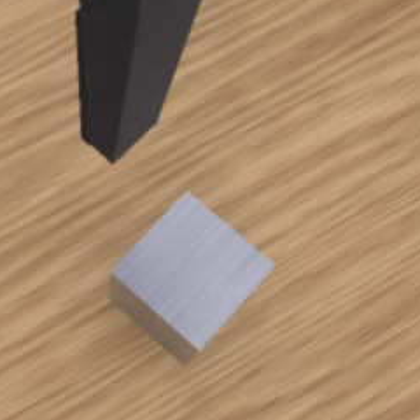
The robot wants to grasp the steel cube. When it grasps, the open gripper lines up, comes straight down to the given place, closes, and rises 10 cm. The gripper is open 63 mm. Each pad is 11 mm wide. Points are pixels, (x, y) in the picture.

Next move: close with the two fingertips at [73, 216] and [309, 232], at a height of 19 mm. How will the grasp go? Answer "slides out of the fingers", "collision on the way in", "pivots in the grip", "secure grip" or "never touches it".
slides out of the fingers
